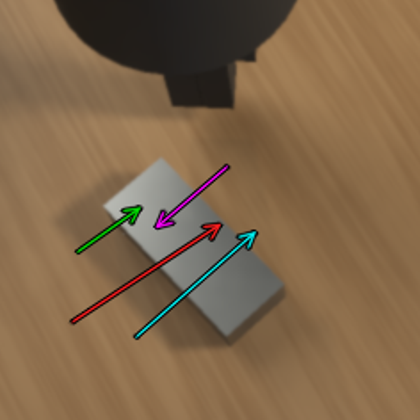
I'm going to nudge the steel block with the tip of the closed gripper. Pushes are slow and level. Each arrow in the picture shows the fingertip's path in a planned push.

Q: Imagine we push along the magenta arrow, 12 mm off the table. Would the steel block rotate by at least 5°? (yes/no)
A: yes
